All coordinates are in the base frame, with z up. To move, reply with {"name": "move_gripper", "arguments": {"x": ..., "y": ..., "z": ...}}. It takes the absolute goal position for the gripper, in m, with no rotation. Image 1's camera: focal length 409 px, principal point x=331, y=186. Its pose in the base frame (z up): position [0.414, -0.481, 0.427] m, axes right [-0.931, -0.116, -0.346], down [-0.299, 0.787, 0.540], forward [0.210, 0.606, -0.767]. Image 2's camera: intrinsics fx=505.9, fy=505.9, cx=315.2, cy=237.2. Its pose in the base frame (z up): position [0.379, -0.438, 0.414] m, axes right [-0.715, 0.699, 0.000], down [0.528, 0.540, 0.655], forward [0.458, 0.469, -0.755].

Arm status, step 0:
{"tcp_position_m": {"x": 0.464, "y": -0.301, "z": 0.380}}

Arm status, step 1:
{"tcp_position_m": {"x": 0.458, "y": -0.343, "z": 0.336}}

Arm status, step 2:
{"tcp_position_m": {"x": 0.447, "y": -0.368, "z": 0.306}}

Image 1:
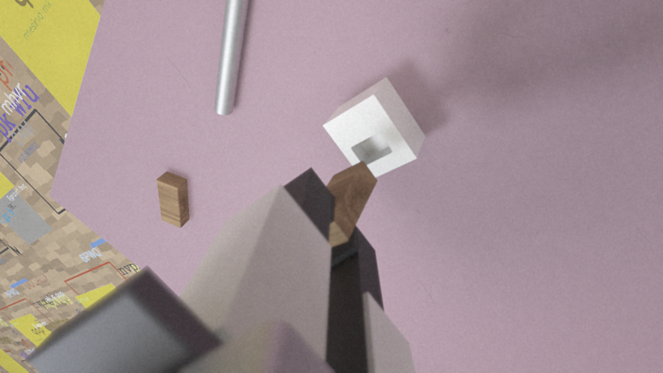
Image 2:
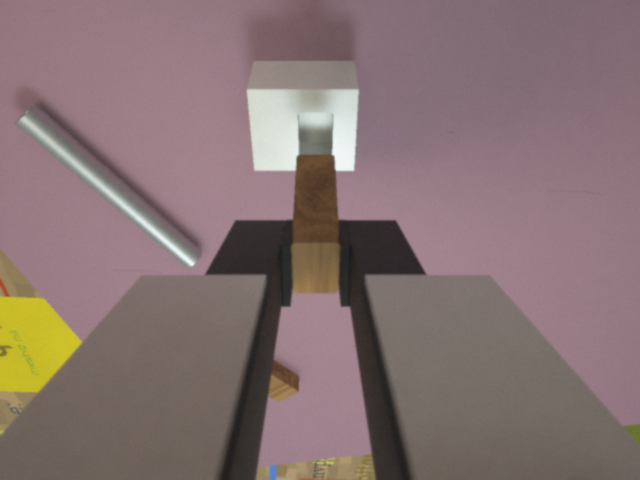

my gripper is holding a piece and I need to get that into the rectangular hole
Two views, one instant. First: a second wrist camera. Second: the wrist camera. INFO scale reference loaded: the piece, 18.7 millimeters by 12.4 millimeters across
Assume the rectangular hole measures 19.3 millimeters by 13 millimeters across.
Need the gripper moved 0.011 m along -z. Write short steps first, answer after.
Now at {"x": 0.447, "y": -0.368, "z": 0.306}
Move by {"x": 0.000, "y": 0.000, "z": -0.011}
x: 0.447 + 0.000 = 0.447
y: -0.368 + 0.000 = -0.368
z: 0.306 - 0.011 = 0.295
So: {"name": "move_gripper", "arguments": {"x": 0.447, "y": -0.368, "z": 0.295}}
